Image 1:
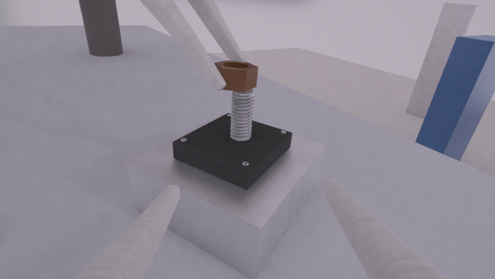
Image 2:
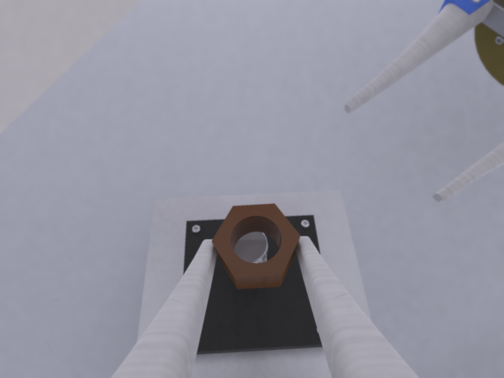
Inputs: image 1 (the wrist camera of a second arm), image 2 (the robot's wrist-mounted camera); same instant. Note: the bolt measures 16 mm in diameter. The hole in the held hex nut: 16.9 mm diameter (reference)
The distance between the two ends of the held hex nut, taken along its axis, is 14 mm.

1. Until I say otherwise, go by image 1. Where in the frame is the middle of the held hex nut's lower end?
(234, 85)
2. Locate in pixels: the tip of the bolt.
(243, 90)
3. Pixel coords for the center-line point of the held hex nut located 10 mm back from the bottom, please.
(235, 70)
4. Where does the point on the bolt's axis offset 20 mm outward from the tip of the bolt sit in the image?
(245, 60)
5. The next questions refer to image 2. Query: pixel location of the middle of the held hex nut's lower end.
(256, 252)
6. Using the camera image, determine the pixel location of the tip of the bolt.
(247, 243)
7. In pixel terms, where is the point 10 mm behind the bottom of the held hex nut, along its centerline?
(256, 242)
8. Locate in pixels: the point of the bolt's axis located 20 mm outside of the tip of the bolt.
(247, 220)
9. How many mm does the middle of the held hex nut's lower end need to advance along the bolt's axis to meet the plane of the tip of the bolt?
3 mm
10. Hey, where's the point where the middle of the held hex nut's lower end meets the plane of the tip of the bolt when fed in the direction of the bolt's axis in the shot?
(256, 255)
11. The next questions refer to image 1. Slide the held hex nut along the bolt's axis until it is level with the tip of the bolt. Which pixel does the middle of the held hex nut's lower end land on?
(234, 89)
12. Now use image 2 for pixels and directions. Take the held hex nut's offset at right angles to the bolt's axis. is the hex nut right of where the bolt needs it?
yes
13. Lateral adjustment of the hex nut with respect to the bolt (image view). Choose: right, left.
Left
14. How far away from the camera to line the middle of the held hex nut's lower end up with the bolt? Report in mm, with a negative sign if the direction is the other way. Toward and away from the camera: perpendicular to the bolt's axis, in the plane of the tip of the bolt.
5
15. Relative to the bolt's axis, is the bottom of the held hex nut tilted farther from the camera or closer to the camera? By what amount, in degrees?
0°
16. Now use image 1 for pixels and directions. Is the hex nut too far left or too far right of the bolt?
left
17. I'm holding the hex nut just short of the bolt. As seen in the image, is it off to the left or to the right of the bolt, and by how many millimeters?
To the left, 6 mm
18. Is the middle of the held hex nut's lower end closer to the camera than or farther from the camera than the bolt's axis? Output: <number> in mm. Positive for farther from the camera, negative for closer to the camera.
0
